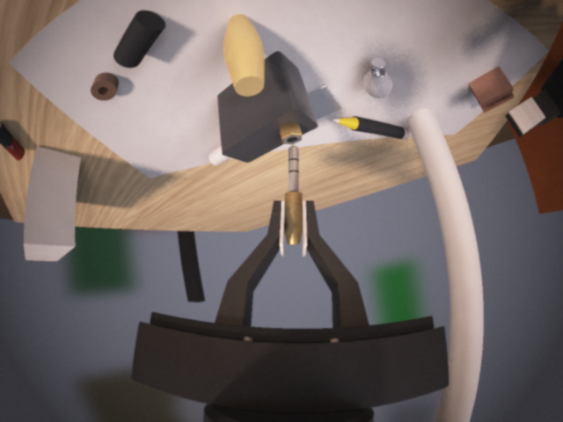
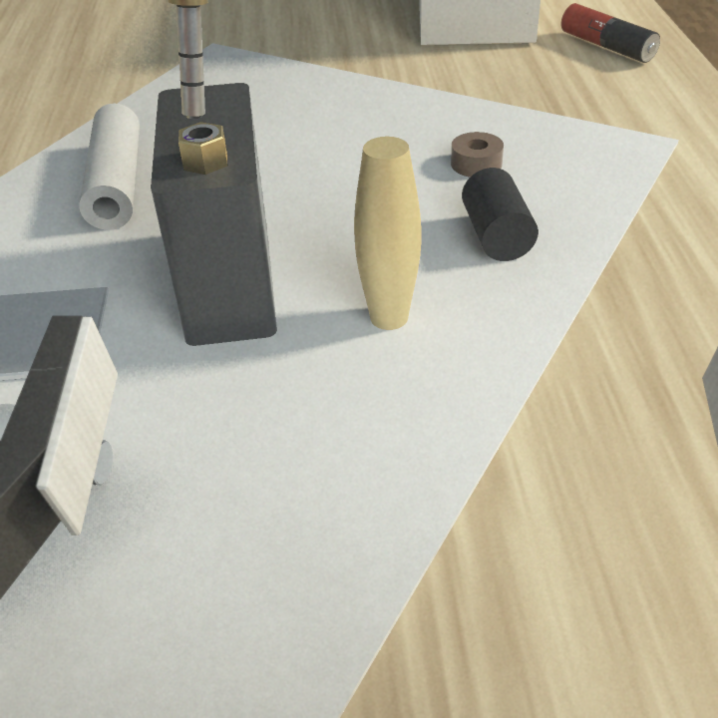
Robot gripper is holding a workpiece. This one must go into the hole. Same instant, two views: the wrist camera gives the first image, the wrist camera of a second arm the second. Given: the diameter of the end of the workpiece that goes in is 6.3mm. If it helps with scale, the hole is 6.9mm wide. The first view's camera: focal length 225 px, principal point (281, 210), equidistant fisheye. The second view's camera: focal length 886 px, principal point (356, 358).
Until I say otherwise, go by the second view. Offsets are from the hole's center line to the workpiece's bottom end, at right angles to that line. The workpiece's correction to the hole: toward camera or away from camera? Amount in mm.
Toward camera, 0.9 mm.
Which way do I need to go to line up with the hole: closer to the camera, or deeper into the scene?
Closer to the camera.
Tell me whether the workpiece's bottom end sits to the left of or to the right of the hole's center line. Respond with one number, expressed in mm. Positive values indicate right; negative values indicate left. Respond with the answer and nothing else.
-1.1
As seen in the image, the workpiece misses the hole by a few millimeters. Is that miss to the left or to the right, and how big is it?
To the left, 1.1 mm
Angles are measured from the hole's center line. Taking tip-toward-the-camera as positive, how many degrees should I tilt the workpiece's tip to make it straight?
-9.6 degrees
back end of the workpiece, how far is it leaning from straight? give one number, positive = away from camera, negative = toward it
+9.6°
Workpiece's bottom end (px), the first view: (293, 147)
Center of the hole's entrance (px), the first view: (292, 139)
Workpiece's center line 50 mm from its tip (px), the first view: (293, 228)
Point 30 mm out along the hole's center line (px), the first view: (302, 184)
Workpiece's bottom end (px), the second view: (193, 116)
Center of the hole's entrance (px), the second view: (200, 133)
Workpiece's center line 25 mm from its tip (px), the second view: (189, 22)
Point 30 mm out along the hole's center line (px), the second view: (182, 27)
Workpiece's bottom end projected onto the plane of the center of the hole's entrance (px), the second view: (196, 132)
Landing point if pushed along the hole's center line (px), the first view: (292, 140)
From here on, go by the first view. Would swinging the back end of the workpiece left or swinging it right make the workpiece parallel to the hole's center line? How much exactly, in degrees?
Right, 11.8°
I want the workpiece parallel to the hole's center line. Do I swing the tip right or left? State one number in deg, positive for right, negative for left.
-11.8
